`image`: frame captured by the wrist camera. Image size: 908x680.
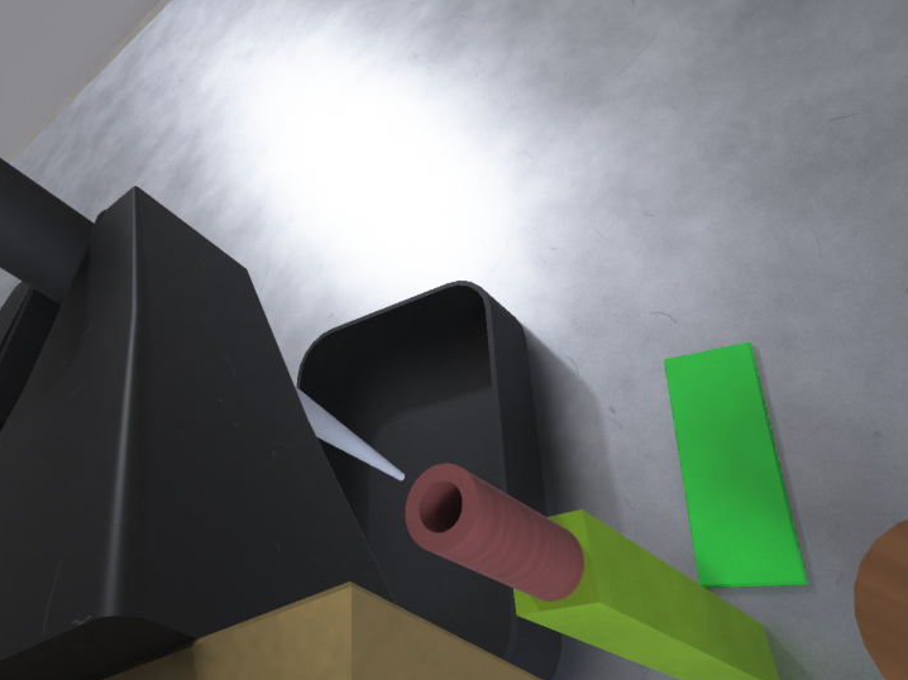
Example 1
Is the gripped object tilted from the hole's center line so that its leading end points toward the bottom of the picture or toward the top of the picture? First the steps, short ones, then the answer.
Leading end at (401, 476)
50 mm back along its center line: (158, 317)
If it were straight, that would be at (158, 349)
The difference has a component of 29.7 px toward the top of the picture
At about 8.23 px/mm, that's 29.7 / 8.23 = 3.6 mm
Its tail end leans asin(3.6 / 50) = 4° that way, so its leading end points toward the bottom of the picture
So: Down

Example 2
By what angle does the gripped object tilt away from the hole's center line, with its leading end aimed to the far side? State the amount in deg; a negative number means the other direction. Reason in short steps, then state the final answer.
If it were straight, the gripped object would be seen about 41° from end-on
It's seen about 46° from end-on
Its tail end leans 46 - 41 = 5° to the far side, so its leading end points to the near side
So: -5

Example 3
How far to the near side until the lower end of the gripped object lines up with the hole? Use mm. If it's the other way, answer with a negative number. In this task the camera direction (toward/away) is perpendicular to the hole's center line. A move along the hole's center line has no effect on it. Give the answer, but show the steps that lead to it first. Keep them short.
Leading end at (401, 476), hole at (440, 506)
Gap along the axis ≈ 11.0 mm
Pushed straight in, it lands at (439, 496)
Its miss has a component of 4.5 px to the far side
Scale that way ≈ 4.84 px/mm
Offset = 4.5 / 4.84 = 0.9 mm
So: 0.9
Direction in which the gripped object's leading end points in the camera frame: [0.66, 0.56, 0.50]
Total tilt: 7 deg
